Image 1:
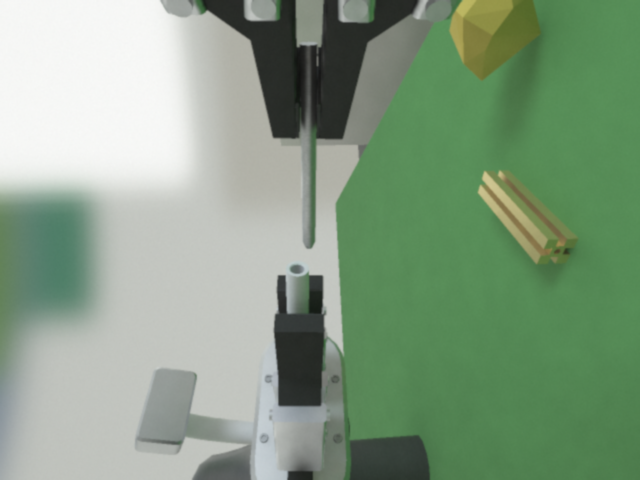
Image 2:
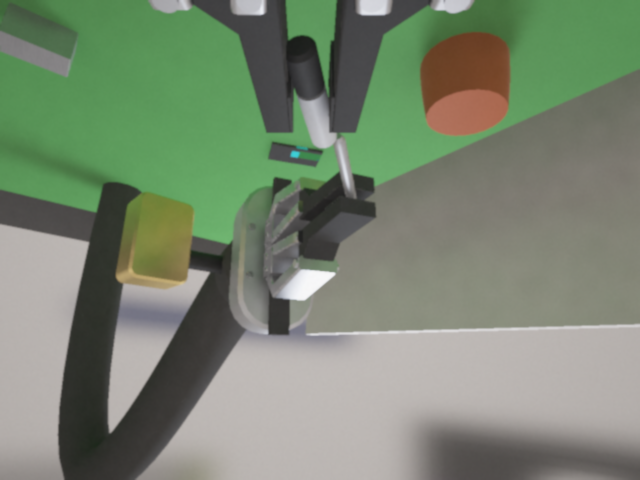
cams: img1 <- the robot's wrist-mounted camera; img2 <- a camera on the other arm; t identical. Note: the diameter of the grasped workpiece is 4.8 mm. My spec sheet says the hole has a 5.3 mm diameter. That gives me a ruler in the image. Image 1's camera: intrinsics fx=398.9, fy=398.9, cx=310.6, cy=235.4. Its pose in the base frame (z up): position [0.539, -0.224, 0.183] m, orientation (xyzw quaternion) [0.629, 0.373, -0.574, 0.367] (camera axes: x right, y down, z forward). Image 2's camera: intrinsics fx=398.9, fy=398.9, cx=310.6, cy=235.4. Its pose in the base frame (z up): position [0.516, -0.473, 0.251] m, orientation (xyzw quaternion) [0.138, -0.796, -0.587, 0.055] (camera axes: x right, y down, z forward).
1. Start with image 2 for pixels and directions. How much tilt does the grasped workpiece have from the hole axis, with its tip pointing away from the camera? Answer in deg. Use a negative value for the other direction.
+1
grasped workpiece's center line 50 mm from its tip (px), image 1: [308, 111]
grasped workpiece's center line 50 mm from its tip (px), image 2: [351, 195]
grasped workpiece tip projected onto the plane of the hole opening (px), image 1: [308, 261]
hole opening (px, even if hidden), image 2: [323, 136]
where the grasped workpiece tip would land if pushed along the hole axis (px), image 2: [335, 124]
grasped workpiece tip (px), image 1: [309, 247]
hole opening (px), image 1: [297, 268]

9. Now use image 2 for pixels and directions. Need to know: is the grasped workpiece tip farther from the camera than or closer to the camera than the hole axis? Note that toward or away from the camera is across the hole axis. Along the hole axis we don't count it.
farther
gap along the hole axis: 7 mm
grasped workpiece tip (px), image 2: [338, 136]
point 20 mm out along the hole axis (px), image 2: [332, 165]
